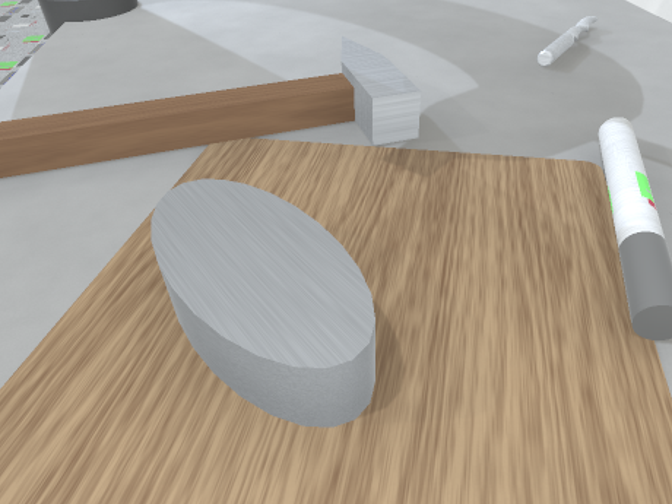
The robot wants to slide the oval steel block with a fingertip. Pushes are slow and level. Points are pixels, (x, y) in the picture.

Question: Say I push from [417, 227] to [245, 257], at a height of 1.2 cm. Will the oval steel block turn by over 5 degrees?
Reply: Yes.

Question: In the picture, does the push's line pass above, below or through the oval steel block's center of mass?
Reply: Above it

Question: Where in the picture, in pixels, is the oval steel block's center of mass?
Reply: [256, 284]

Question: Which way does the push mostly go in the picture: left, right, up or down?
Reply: left
